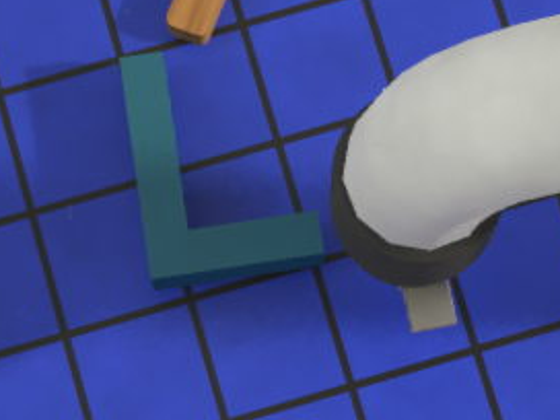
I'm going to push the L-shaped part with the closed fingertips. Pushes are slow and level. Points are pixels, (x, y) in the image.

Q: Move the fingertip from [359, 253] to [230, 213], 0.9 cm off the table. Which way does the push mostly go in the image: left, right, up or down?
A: left

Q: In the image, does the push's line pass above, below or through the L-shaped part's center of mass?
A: Through it

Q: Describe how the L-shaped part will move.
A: It slides along with almost no turn.
